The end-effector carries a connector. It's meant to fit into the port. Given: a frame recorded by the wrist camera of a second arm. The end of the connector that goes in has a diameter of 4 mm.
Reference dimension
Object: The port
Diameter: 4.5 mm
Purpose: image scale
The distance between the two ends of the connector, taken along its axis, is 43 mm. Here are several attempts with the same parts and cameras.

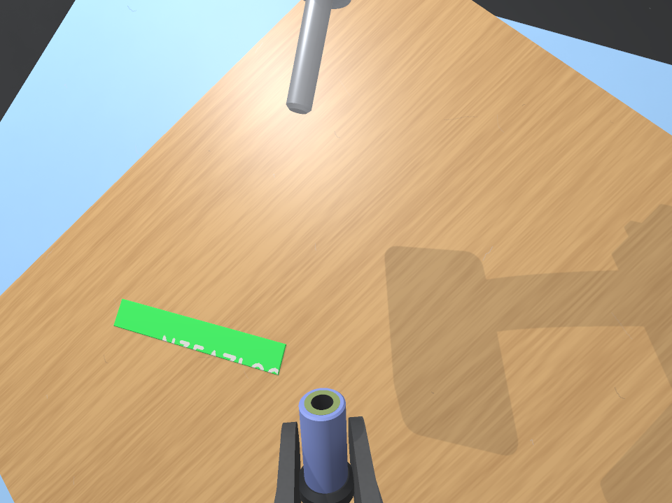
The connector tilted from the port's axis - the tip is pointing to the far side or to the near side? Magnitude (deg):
Near side, 14°
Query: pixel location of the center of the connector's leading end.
(298, 111)

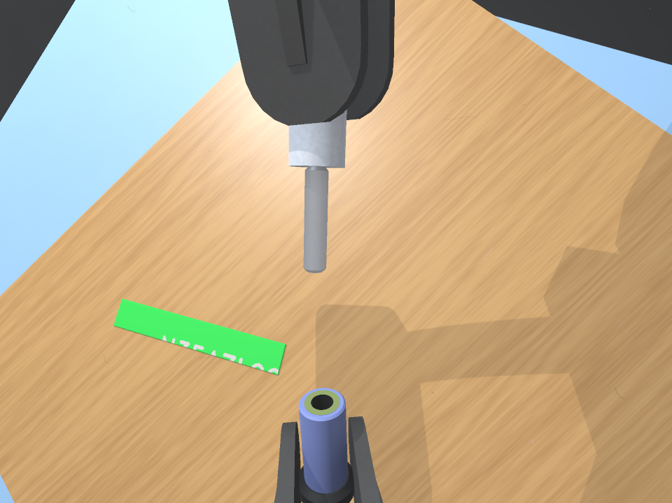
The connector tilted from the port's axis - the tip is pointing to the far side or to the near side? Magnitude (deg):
Near side, 9°
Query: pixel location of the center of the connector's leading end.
(314, 271)

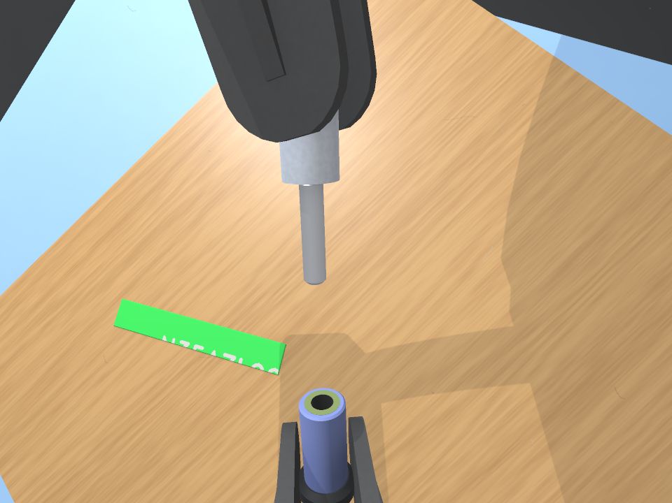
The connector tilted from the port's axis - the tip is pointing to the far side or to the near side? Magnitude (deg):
Near side, 1°
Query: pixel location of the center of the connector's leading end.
(315, 281)

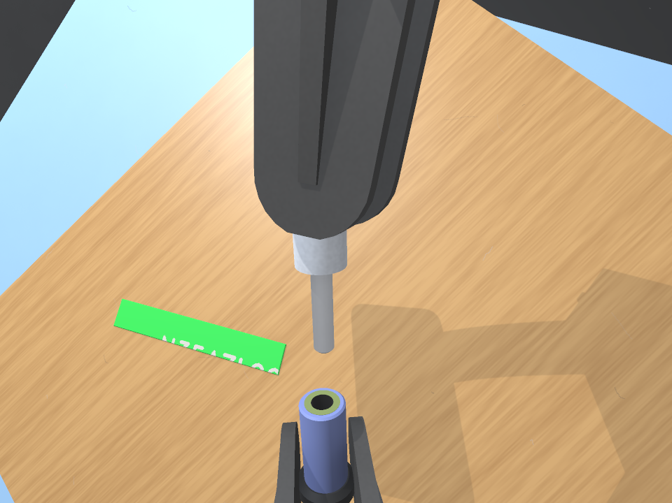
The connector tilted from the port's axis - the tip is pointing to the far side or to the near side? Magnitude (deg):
Far side, 1°
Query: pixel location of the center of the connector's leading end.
(324, 349)

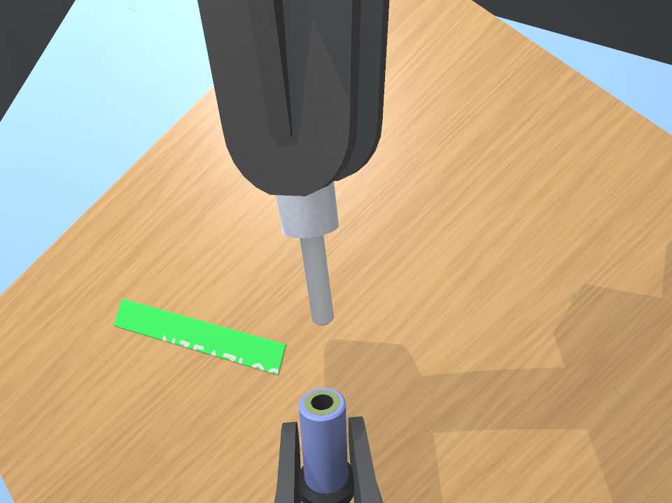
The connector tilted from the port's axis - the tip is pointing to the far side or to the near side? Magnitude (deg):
Far side, 2°
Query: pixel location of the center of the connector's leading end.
(323, 321)
